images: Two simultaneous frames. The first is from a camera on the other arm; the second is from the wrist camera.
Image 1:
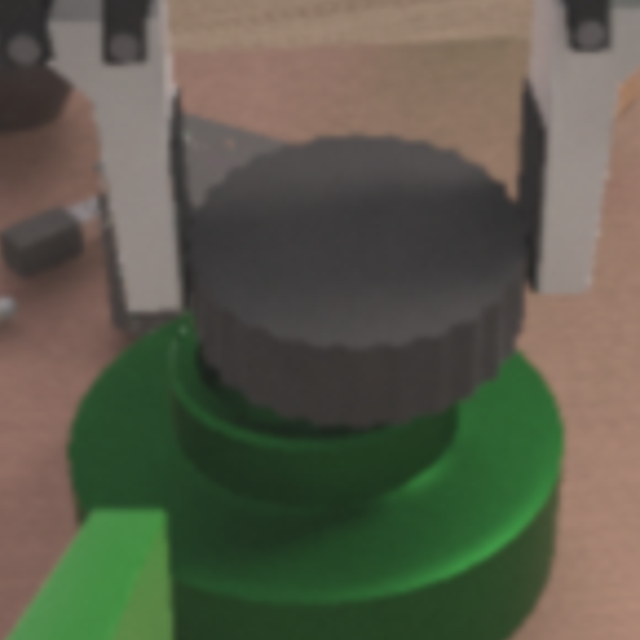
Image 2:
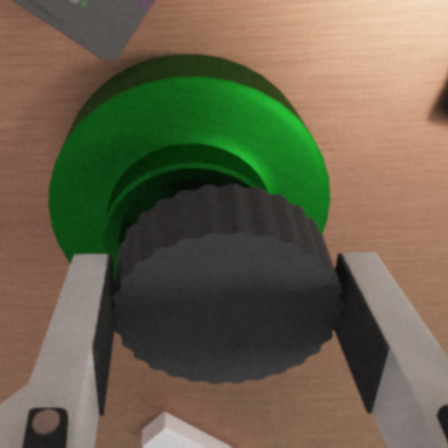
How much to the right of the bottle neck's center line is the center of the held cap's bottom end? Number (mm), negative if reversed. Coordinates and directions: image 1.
8

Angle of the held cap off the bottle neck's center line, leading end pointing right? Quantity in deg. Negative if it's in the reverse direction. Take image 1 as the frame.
0.6

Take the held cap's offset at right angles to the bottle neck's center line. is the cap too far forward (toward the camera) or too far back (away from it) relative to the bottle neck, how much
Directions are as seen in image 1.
too far forward, 1 mm

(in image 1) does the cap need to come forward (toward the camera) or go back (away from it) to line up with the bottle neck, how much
back, 1 mm

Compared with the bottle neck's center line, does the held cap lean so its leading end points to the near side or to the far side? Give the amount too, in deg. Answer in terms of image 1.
far side, 7.4°

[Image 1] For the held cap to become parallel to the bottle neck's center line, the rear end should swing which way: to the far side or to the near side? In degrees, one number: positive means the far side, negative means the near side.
7.4
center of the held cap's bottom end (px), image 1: (359, 308)
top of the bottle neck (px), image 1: (315, 351)
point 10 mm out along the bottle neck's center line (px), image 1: (314, 307)
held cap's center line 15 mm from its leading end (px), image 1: (358, 245)
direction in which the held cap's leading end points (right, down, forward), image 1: [-0.01, 0.77, 0.64]
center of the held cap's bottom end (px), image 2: (221, 266)
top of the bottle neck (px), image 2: (191, 243)
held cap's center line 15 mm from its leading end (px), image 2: (225, 308)
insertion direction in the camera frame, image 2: [0.00, -0.46, 0.89]
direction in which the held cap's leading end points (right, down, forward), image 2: [0.01, -0.57, 0.82]
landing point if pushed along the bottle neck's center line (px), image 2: (218, 246)
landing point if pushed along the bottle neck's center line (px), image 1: (360, 352)

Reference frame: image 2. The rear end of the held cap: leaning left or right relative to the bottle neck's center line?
left

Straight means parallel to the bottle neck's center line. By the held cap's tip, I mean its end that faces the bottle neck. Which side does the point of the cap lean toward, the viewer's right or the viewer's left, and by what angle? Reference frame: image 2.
The viewer's right, 1.7°
